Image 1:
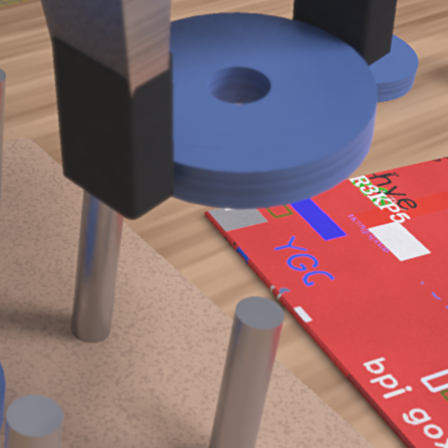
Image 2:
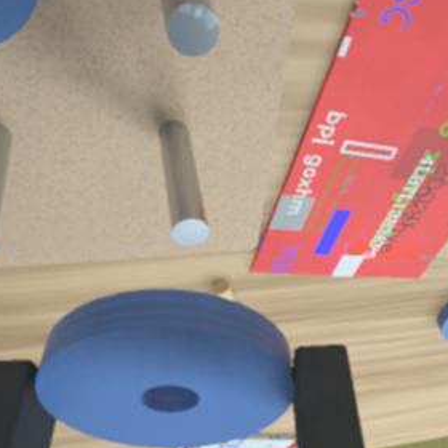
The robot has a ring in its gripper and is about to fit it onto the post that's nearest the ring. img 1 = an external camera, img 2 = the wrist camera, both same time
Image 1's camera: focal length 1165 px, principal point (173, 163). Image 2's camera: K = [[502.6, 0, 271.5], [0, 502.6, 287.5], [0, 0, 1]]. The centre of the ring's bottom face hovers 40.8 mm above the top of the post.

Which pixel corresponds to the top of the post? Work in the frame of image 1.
(259, 312)

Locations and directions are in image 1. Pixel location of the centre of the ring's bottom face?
(237, 121)

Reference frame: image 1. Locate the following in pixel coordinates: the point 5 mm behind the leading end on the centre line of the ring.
(238, 97)

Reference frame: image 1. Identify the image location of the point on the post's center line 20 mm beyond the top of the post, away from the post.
(277, 227)

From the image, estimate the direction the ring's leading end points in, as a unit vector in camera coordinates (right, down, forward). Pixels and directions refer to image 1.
[0.01, 0.78, 0.63]

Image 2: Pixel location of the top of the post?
(190, 233)

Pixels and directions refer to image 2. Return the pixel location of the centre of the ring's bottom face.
(172, 363)

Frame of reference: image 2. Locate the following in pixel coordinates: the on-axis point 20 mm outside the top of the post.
(200, 294)

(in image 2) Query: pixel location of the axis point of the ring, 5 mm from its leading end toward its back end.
(171, 386)

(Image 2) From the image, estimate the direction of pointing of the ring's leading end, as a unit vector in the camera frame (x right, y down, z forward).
[-0.06, -0.77, 0.63]

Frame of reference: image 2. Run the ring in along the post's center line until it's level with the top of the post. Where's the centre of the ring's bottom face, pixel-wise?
(156, 215)

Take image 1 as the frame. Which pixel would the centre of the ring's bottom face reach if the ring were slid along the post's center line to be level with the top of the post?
(205, 307)

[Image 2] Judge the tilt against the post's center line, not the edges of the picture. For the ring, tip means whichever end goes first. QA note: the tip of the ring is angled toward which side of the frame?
Right

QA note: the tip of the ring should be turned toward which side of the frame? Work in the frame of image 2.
Left

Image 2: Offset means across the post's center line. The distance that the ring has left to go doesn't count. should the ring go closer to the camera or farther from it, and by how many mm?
farther from the camera, 7 mm

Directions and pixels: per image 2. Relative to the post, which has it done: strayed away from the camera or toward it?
toward

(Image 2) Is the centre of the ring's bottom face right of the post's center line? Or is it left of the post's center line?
left

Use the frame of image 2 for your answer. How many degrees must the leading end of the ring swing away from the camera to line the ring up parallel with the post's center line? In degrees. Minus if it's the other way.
-1

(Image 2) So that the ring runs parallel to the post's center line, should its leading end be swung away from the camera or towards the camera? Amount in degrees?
towards, 1 deg

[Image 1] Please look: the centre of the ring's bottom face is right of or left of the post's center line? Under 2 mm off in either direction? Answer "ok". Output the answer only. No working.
left
